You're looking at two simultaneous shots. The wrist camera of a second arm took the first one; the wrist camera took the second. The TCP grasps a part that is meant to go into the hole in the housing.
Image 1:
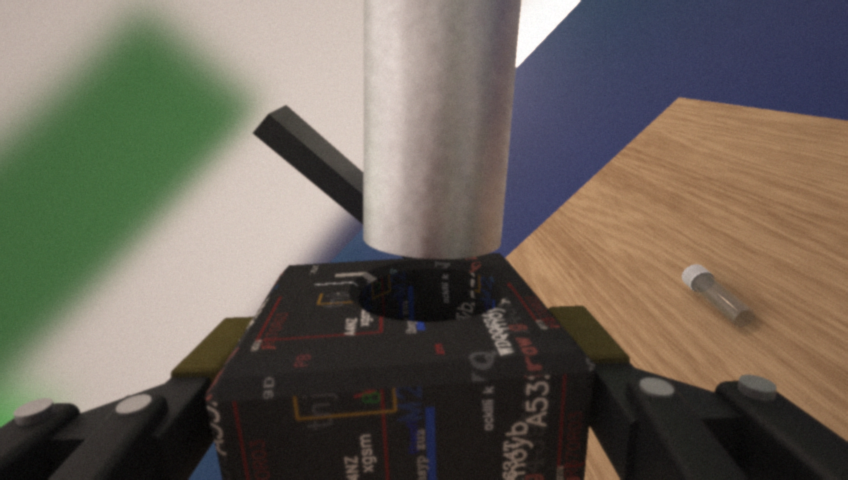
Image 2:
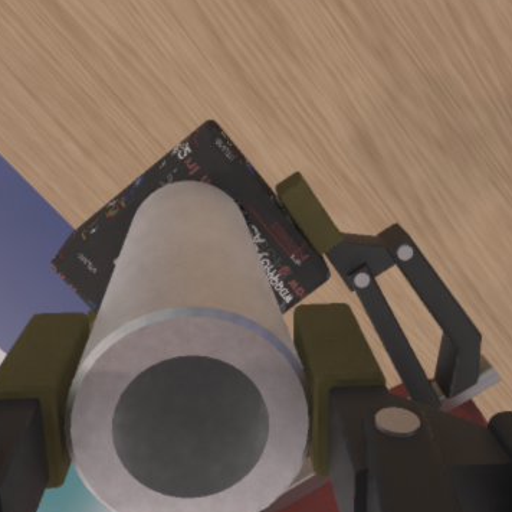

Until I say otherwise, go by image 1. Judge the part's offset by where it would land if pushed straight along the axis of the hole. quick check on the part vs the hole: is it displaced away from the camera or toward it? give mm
away from the camera, 4 mm
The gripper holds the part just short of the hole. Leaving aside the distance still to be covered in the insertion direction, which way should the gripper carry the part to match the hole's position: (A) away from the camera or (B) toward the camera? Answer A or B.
B
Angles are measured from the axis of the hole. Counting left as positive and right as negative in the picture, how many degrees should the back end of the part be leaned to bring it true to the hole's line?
3.9°
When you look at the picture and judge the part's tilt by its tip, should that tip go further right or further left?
The tip should go further right.
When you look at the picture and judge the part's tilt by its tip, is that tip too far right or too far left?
The tip is too far left.
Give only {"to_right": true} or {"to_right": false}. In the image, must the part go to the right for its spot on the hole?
{"to_right": false}
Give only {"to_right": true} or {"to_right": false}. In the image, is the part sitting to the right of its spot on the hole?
{"to_right": true}
